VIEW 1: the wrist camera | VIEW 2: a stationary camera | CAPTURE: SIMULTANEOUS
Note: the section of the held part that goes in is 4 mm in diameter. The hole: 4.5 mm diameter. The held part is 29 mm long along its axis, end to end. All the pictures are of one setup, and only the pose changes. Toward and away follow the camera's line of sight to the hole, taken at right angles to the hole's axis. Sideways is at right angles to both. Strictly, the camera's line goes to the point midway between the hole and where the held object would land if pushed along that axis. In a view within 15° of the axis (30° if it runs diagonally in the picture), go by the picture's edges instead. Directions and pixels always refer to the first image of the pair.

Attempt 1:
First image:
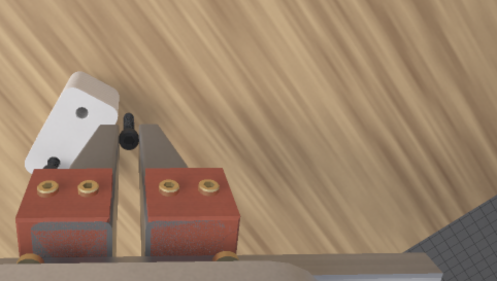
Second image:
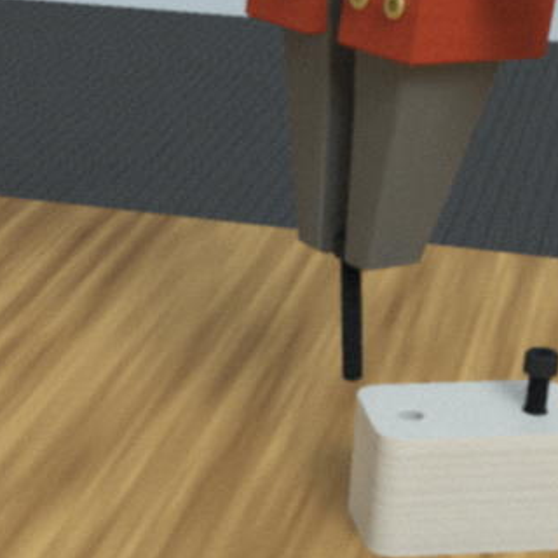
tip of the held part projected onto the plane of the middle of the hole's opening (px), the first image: (128, 117)

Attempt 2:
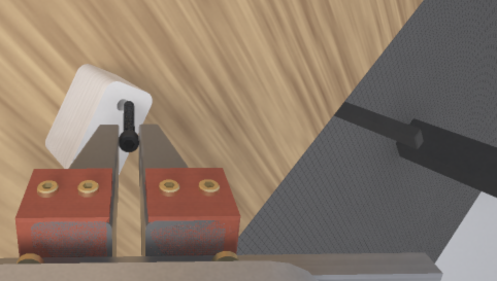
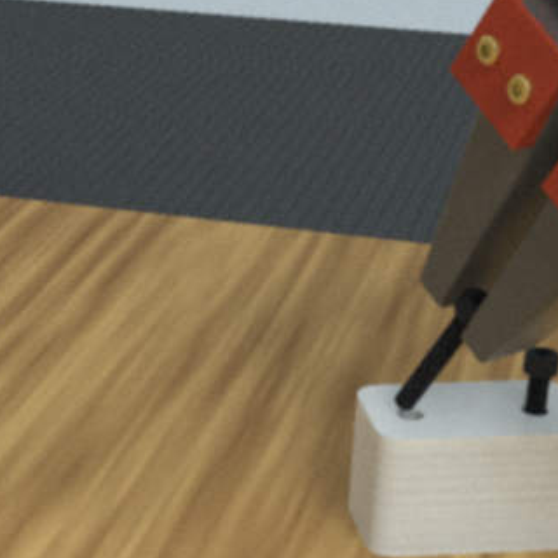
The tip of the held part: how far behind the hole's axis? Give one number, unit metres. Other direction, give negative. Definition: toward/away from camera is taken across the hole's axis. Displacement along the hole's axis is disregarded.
0.0013
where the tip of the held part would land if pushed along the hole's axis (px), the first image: (126, 103)

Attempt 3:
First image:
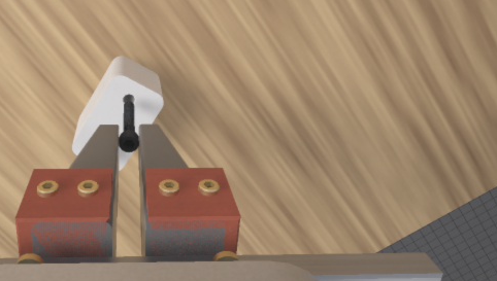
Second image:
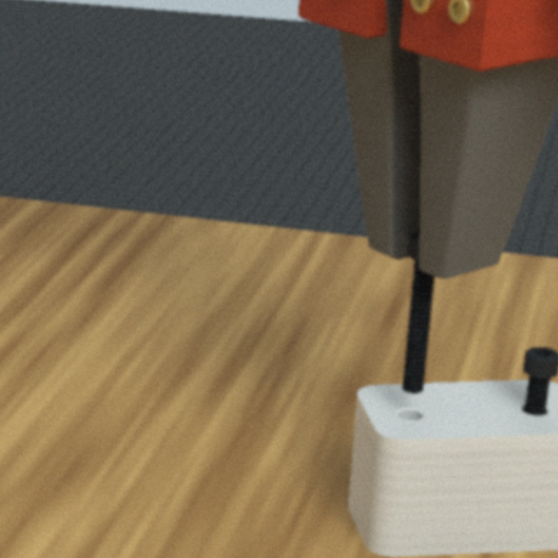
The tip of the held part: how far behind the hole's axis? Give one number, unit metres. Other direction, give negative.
0.0000
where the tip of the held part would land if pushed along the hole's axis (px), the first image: (129, 100)

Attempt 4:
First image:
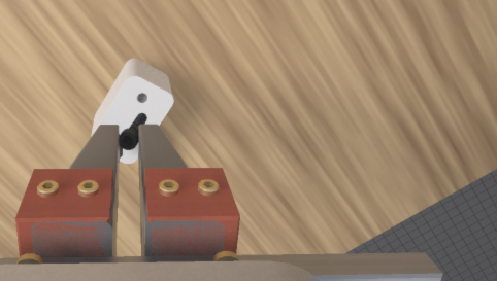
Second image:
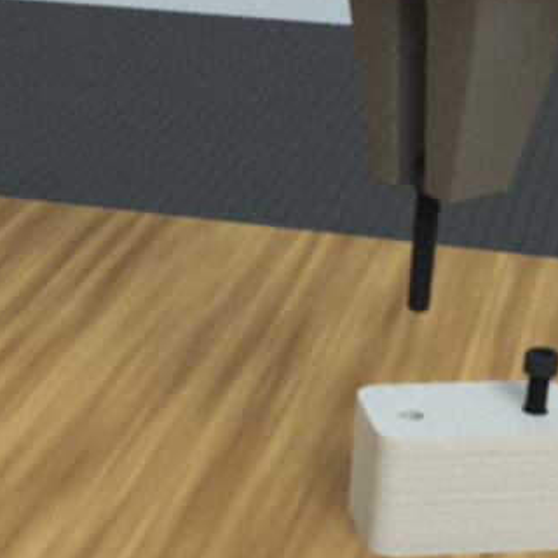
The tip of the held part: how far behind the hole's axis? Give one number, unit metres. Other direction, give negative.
-0.0014
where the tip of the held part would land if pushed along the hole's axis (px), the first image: (140, 95)
